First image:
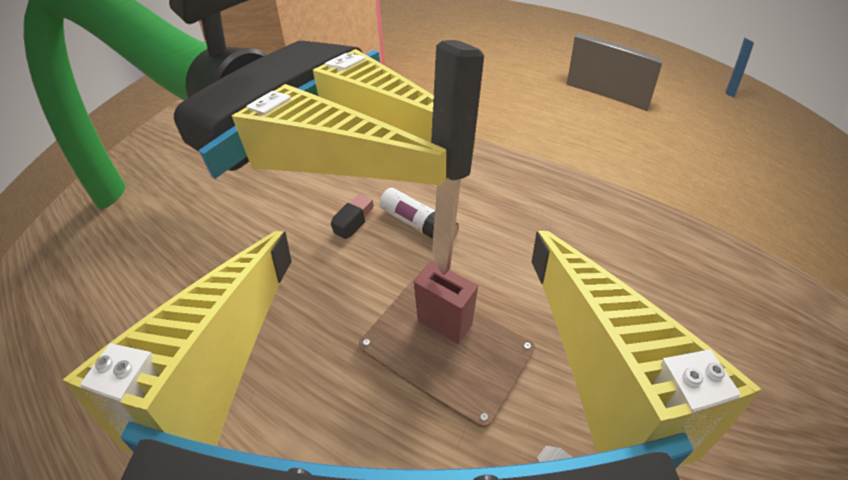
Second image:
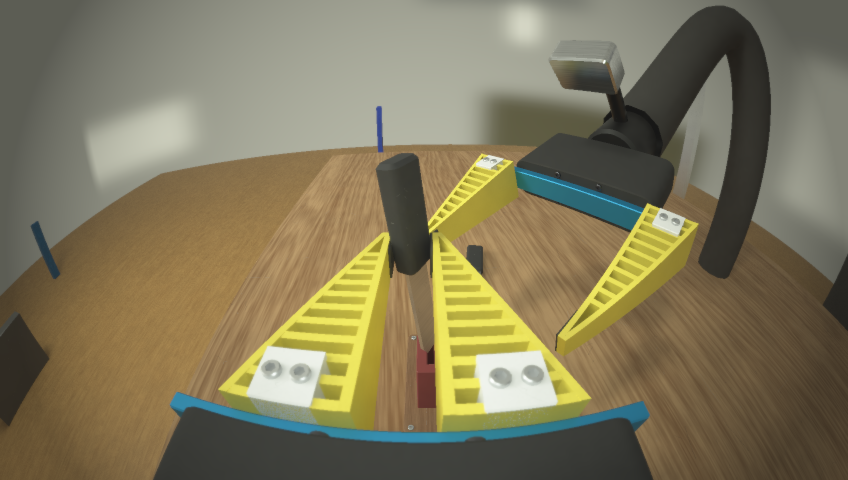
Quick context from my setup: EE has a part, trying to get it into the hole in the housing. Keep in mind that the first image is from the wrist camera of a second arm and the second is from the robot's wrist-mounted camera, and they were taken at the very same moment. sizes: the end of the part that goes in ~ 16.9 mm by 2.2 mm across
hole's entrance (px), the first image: (445,283)
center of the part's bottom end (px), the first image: (440,269)
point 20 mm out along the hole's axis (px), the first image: (446,262)
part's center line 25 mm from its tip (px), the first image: (443,235)
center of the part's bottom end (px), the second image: (430,347)
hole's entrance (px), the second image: (430,352)
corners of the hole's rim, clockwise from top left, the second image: (427,341), (434,341), (434,363), (427,363)
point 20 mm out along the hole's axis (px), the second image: (431,332)
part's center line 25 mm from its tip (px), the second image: (425,320)
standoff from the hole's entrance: 10 mm
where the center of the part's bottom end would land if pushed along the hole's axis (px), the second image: (430,357)
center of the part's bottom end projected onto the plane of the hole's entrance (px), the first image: (440,279)
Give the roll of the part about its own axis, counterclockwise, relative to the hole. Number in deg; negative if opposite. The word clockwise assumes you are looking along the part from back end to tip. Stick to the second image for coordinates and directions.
-30
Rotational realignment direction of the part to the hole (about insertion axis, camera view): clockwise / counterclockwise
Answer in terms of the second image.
counterclockwise
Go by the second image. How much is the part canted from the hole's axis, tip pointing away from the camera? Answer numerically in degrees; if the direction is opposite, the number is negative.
0
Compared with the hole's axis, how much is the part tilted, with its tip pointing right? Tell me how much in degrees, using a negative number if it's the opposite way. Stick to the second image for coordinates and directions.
8
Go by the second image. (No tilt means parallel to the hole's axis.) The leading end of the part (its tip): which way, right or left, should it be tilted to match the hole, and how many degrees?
Left, 8°
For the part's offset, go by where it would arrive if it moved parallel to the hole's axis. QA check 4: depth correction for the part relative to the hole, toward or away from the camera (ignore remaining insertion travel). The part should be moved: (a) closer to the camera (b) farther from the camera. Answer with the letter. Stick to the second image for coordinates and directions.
b
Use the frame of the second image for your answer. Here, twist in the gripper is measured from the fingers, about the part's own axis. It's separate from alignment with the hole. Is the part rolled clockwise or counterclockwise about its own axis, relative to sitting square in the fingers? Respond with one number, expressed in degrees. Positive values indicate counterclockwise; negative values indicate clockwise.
-30
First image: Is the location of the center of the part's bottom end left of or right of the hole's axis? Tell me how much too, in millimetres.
3 mm left
